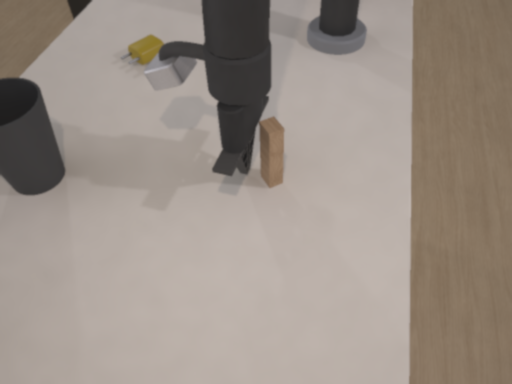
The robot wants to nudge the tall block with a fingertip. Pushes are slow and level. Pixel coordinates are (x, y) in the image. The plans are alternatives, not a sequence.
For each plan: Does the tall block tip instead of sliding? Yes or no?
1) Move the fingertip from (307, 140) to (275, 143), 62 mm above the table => Yes
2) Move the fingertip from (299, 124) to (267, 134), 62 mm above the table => Yes
